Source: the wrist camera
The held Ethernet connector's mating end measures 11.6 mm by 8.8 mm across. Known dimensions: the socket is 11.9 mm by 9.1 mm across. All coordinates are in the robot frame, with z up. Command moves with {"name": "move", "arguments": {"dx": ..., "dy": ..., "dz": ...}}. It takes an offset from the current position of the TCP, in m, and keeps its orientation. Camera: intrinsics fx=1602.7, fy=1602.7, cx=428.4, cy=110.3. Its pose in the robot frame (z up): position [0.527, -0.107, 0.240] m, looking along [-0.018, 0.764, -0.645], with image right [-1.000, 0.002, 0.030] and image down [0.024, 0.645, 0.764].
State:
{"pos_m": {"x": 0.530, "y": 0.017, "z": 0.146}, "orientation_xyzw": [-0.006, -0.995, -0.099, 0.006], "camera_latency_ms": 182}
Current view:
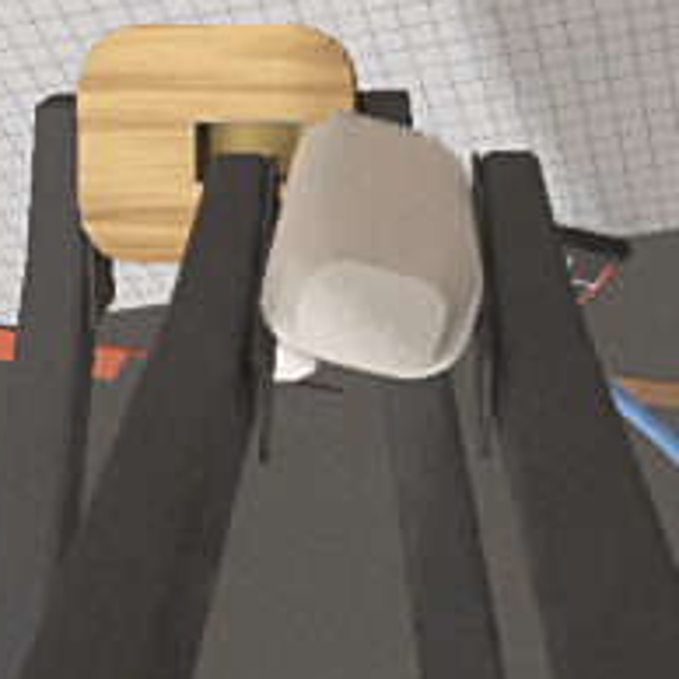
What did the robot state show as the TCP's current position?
{"x": 0.530, "y": 0.017, "z": 0.146}
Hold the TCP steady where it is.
{"name": "move", "arguments": {"dx": 0.000, "dy": 0.000, "dz": 0.000}}
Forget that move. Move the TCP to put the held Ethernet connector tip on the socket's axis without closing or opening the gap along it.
{"name": "move", "arguments": {"dx": 0.015, "dy": 0.000, "dz": 0.000}}
